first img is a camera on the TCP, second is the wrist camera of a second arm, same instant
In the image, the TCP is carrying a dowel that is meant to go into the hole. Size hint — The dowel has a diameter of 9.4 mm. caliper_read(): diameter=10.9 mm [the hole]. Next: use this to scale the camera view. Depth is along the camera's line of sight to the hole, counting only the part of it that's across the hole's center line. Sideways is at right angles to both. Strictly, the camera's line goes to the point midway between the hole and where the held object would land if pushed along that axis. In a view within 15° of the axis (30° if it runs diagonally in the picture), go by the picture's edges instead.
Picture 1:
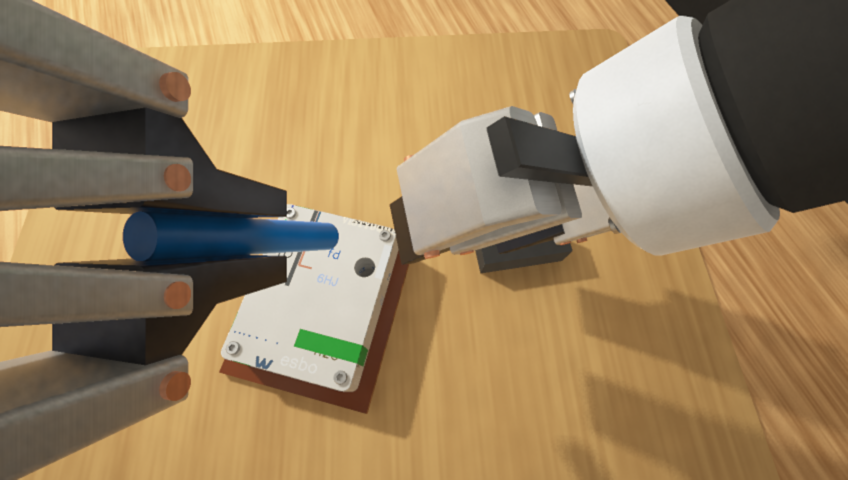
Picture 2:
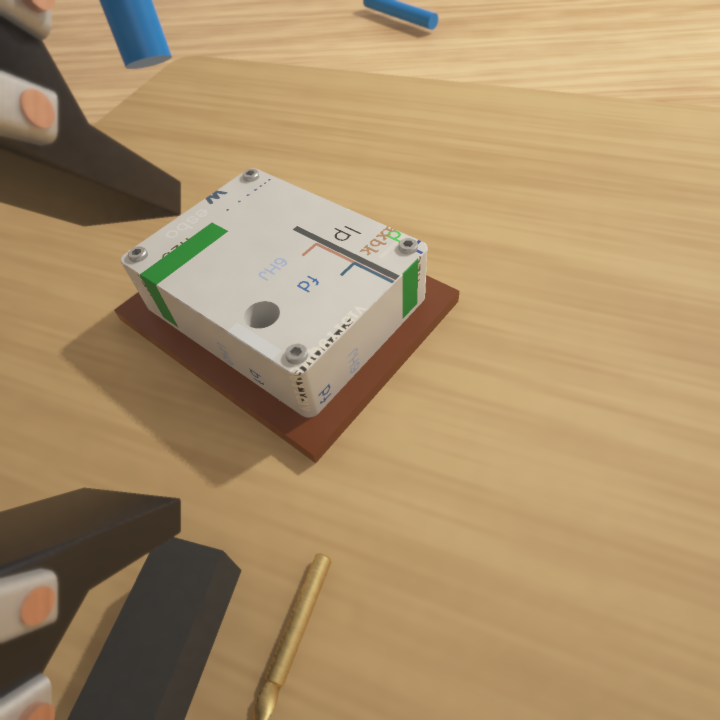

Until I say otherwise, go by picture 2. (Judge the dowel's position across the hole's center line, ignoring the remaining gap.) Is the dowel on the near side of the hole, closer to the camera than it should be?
No
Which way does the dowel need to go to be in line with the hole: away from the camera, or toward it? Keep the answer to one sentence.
It needs to go toward the camera.
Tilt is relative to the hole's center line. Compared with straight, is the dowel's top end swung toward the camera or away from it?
The top end is swung away from the camera.
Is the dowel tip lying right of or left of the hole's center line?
Left
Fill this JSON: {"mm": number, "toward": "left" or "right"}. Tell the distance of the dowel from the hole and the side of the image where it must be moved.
{"mm": 5.3, "toward": "right"}
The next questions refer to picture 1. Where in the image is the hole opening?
(364, 267)
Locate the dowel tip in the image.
(327, 236)
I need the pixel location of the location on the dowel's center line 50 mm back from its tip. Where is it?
(198, 236)
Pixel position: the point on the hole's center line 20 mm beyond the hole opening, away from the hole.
(359, 254)
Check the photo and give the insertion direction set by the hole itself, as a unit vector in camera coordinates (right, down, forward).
[0.00, 0.38, 0.93]
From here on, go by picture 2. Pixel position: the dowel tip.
(149, 62)
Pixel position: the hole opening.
(261, 314)
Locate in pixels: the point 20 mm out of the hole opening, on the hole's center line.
(245, 264)
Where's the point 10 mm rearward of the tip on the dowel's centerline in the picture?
(127, 4)
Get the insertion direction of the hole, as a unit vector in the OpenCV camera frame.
[0.07, 0.60, 0.80]
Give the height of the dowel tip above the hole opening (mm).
68.1 mm
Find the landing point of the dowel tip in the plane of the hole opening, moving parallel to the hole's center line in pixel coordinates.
(237, 298)
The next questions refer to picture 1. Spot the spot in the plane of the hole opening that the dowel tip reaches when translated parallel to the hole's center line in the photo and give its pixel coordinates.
(357, 287)
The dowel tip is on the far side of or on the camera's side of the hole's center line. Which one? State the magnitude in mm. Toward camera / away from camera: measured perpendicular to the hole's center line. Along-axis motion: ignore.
Camera's side, 7.9 mm
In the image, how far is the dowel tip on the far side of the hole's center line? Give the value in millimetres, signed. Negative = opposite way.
-7.9
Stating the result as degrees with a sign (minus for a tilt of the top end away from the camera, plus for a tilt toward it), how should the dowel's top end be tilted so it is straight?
-10°
